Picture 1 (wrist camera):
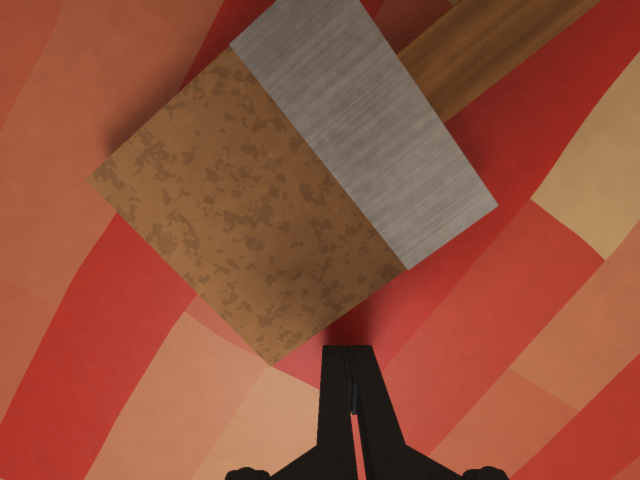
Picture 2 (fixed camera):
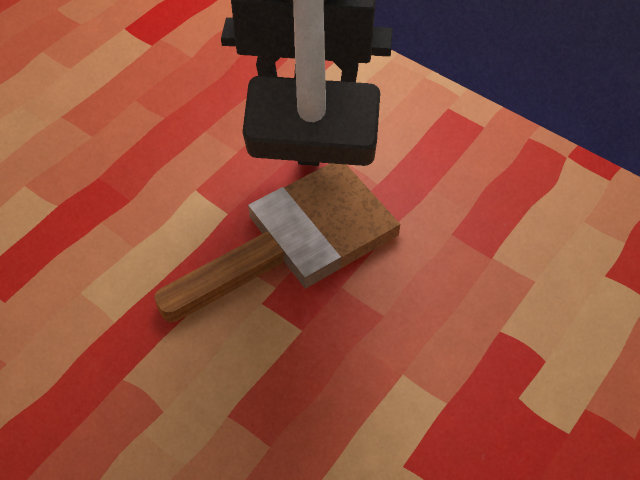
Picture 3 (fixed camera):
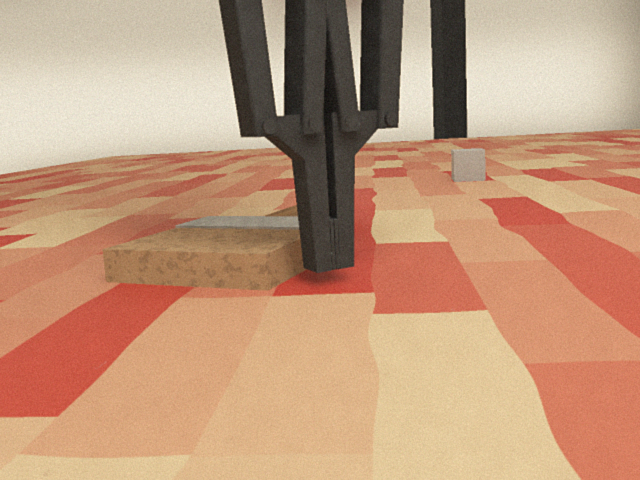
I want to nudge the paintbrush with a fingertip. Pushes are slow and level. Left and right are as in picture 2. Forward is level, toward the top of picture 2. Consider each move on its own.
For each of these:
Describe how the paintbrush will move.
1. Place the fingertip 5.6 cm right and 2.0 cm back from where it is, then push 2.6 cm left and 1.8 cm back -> It slides along with almost no turn.
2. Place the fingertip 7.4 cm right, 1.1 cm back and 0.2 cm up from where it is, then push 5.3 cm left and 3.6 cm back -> It slides along with almost no turn.
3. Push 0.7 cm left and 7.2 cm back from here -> It slides, and turns clockwise by about 20° (seen from above).
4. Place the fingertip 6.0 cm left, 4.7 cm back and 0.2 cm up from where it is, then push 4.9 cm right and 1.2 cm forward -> It slides, and turns clockwise by about 25° (seen from above).
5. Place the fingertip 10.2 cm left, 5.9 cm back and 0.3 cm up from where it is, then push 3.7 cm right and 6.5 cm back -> It slides, and turns counterclockwise by about 20° (seen from above).
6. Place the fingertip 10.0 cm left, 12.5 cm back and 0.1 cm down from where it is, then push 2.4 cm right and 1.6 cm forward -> It slides along with almost no turn.
